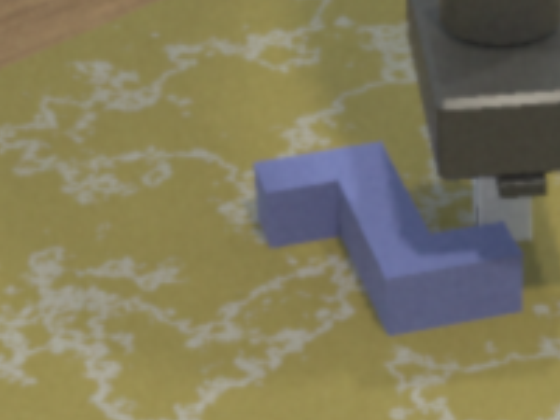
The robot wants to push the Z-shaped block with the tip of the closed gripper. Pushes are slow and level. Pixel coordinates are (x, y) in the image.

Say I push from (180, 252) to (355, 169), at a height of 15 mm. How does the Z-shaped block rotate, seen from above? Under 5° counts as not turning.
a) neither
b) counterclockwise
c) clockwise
c
